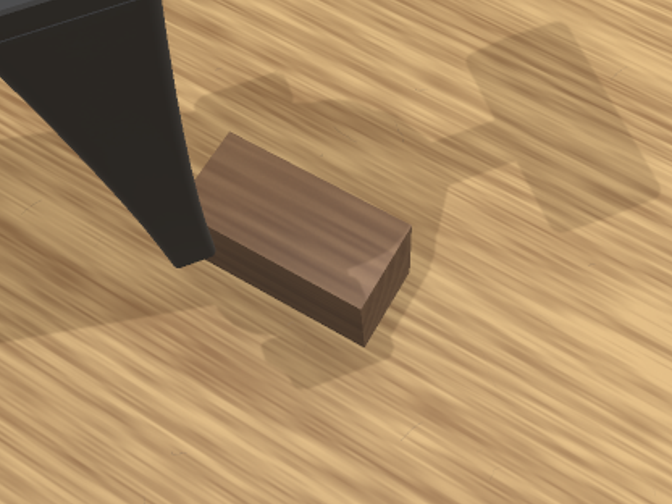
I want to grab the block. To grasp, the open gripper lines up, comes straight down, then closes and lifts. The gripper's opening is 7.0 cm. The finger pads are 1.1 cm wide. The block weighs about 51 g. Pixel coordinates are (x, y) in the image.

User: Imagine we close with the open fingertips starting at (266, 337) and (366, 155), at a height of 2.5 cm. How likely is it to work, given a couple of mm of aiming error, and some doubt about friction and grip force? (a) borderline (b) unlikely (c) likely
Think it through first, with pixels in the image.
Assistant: Way in: clear.
The fingers overlap it by 1.6 cm from their tips.
Width at the pads: 3.0 cm
Once gripped, the pads press on it head-on.
Weight: about 51 g
Center of mass: (298, 241), 0.7 cm horizontally from the middle of where it's gripped
The pads can hold that.
Answer: c
